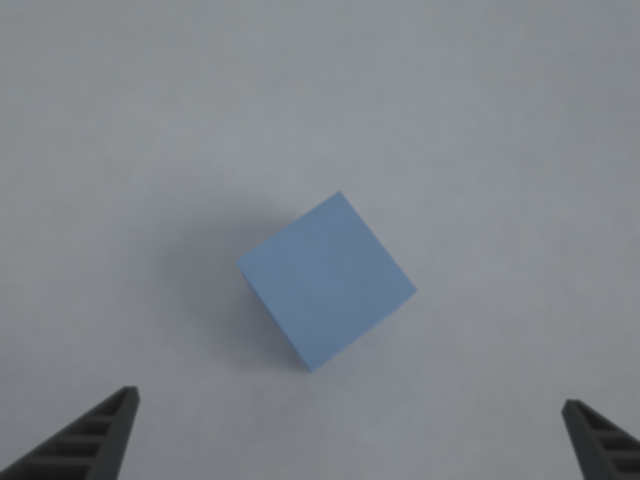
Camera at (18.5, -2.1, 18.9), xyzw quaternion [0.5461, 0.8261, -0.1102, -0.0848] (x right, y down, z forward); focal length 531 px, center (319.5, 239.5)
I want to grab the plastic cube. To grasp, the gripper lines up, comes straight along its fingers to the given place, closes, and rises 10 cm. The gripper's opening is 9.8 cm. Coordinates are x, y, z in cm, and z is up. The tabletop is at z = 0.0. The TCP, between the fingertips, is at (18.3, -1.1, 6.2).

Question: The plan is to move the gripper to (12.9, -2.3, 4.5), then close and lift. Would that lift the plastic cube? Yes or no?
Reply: No
